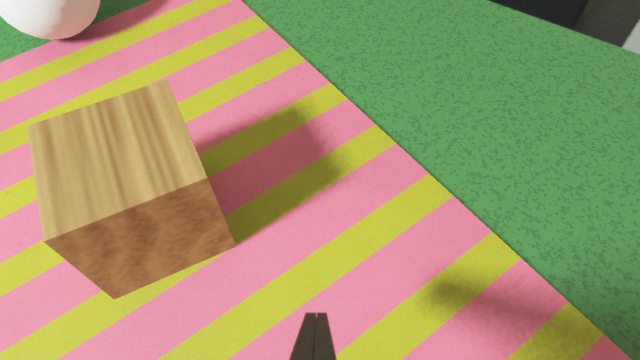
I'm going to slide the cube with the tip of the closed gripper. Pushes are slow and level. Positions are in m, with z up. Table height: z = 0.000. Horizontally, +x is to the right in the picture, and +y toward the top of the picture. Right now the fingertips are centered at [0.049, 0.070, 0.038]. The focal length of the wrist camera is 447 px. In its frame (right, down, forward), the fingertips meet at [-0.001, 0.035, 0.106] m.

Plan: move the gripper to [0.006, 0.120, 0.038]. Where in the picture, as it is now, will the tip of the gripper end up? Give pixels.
[174, 158]

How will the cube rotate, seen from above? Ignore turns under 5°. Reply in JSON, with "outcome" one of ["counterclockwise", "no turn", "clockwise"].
{"outcome": "counterclockwise"}

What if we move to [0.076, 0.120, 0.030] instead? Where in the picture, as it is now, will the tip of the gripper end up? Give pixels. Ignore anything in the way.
[404, 171]
